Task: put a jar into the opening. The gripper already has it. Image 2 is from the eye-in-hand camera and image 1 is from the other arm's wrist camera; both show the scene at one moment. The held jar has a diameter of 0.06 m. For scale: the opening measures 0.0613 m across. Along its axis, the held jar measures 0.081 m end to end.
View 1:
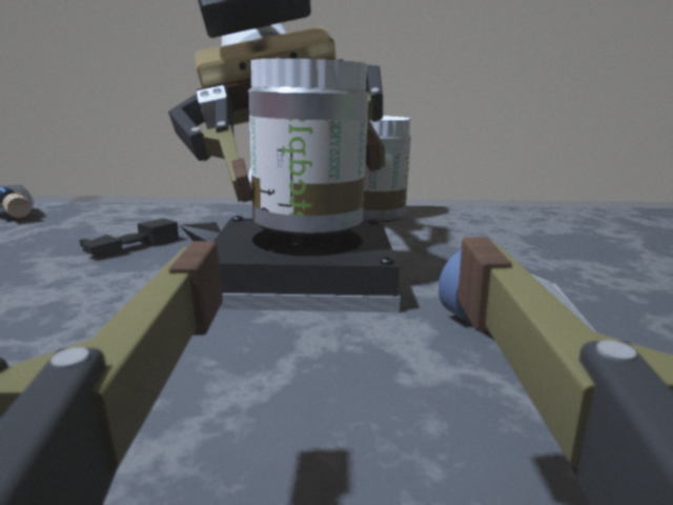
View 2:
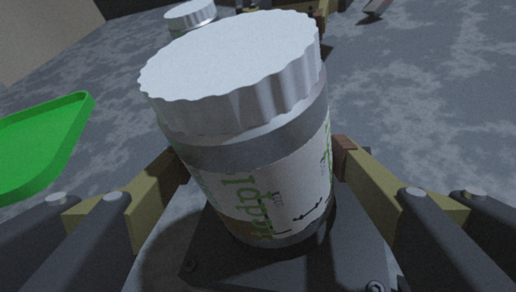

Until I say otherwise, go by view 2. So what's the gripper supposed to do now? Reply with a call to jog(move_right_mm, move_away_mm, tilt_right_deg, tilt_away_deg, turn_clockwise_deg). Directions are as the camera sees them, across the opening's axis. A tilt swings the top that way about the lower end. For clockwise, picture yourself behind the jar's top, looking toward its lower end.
jog(0.0, -0.3, 0, 0, 0)
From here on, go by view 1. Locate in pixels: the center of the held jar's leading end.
[307, 220]
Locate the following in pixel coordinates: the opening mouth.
[307, 238]
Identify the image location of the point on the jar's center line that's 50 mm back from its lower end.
[308, 126]
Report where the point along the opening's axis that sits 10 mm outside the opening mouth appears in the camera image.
[307, 221]
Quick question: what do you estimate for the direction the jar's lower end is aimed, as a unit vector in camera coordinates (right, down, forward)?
[-0.02, 0.94, 0.33]
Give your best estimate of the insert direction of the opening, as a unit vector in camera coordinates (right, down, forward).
[-0.02, 0.94, 0.33]
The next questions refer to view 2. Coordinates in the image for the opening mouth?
[278, 204]
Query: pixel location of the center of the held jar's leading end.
[275, 193]
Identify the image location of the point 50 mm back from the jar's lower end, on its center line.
[250, 121]
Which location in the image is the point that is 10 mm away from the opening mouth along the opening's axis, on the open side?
[275, 194]
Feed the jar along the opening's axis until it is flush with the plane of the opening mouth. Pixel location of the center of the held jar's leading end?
[278, 204]
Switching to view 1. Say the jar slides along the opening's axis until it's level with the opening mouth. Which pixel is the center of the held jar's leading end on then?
[307, 238]
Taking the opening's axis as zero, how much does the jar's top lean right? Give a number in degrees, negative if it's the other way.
0.1
